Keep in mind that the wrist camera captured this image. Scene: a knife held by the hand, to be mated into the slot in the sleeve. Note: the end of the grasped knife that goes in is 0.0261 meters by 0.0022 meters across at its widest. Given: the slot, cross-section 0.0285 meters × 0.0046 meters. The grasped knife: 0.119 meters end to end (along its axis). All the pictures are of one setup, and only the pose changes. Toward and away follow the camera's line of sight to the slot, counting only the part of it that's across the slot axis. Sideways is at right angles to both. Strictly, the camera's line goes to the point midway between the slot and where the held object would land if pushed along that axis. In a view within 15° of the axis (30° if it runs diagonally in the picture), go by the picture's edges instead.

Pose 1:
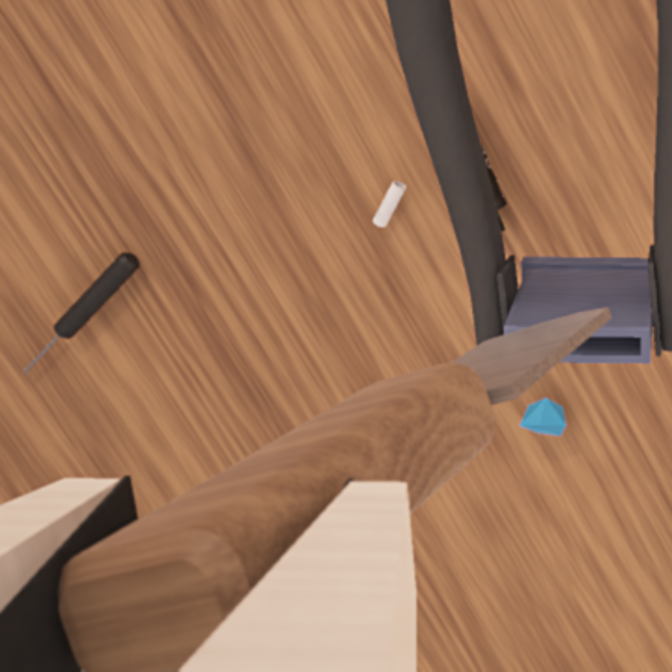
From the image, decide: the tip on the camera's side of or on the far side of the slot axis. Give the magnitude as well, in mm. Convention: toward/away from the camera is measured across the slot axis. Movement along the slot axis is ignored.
16.2 mm to the camera's side
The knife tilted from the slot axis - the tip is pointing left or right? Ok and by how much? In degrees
14 degrees right
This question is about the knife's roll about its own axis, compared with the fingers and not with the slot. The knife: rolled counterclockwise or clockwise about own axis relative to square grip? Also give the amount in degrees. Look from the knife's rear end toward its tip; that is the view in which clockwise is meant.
18 degrees counterclockwise
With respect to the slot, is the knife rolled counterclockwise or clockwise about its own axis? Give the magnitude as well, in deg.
19 degrees counterclockwise
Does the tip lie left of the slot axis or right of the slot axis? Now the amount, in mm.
4.8 mm left

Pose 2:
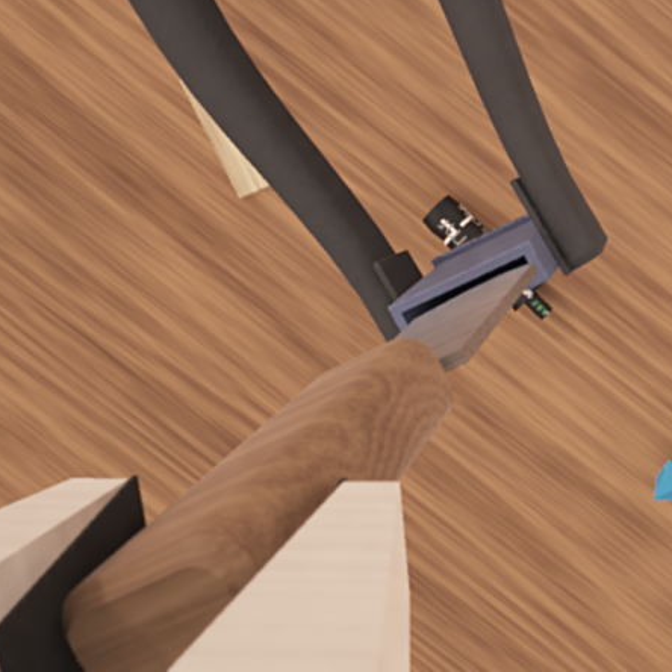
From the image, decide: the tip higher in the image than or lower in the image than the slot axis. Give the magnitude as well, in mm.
2.4 mm higher
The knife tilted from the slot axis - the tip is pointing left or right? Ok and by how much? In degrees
0 degrees
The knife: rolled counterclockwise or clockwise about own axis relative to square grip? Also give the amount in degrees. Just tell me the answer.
27 degrees counterclockwise
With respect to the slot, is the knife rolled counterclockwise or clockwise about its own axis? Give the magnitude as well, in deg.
1 degree counterclockwise
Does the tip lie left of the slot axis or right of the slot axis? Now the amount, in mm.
4.3 mm right

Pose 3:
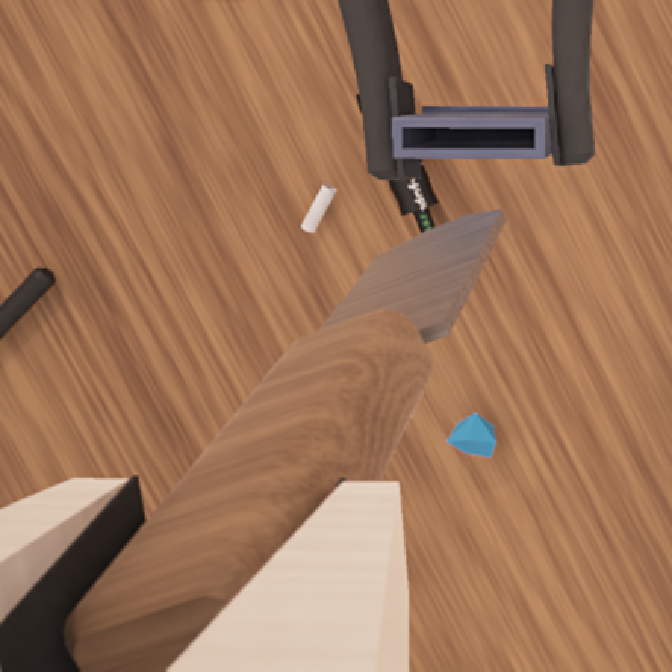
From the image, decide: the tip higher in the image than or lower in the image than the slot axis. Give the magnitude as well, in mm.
15.6 mm lower
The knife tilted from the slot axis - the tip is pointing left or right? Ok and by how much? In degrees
1 degree right
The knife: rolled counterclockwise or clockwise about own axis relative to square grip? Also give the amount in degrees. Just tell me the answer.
22 degrees counterclockwise
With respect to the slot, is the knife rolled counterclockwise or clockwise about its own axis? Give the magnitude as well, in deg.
22 degrees counterclockwise

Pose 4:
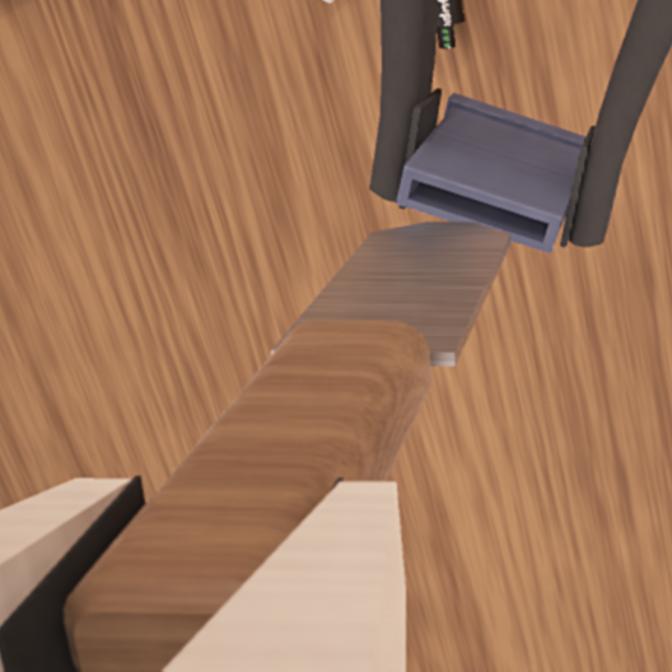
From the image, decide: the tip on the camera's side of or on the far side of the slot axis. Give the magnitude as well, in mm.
2.2 mm to the far side
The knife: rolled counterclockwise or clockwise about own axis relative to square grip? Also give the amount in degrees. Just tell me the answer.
0 degrees
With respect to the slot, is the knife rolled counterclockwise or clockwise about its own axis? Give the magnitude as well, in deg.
18 degrees counterclockwise
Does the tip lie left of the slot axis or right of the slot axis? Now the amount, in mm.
3.3 mm left
